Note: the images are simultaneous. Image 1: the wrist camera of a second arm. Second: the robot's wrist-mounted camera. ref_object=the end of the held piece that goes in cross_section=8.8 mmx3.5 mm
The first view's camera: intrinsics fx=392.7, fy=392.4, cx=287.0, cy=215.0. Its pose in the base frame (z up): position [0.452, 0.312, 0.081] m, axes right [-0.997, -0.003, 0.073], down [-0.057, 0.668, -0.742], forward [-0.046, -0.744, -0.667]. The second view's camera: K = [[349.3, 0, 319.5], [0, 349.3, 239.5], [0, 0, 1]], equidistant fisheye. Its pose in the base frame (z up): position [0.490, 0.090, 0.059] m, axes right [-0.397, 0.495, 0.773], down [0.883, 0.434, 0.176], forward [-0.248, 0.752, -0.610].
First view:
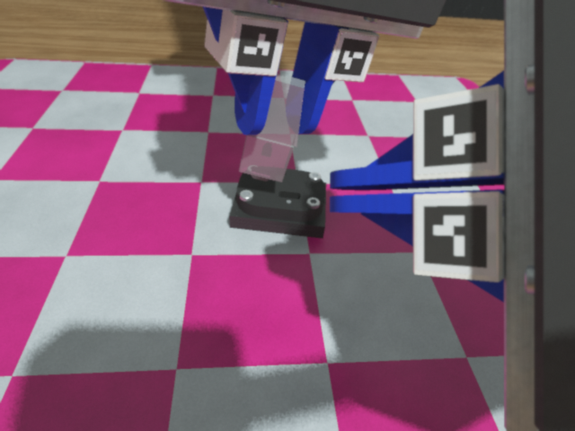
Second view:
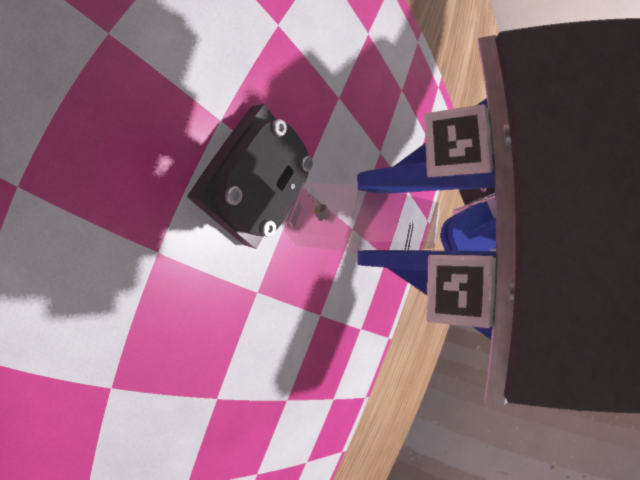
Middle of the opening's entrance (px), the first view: (289, 195)
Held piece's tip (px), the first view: (259, 177)
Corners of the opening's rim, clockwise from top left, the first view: (279, 190), (300, 193), (300, 199), (278, 197)
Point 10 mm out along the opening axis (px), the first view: (291, 177)
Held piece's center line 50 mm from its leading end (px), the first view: (286, 82)
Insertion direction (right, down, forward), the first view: [-0.07, 0.74, 0.67]
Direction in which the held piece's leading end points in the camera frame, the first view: [-0.24, 0.60, 0.77]
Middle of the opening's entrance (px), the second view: (285, 177)
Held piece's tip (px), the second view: (285, 213)
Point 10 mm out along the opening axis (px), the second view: (305, 179)
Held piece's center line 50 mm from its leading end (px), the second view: (433, 224)
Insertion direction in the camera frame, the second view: [-0.77, -0.18, 0.61]
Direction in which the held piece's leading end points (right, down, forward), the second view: [-0.90, -0.10, 0.42]
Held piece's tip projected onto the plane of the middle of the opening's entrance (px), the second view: (268, 210)
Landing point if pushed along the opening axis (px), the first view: (259, 193)
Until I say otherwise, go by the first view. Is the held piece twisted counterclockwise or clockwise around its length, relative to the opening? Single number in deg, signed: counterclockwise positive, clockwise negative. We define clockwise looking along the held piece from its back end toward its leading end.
0
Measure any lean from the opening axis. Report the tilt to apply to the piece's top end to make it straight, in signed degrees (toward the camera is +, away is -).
-10°
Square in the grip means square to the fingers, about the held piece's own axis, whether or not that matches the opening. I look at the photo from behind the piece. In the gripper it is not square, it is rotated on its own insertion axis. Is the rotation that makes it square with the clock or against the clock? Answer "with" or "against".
against
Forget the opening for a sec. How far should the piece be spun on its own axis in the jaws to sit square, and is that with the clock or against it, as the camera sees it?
29 degrees against the clock
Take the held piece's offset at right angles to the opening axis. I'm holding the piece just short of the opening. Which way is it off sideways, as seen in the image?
Left.
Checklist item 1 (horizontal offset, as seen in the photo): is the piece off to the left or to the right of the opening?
Left
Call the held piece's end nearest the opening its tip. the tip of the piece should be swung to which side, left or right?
right
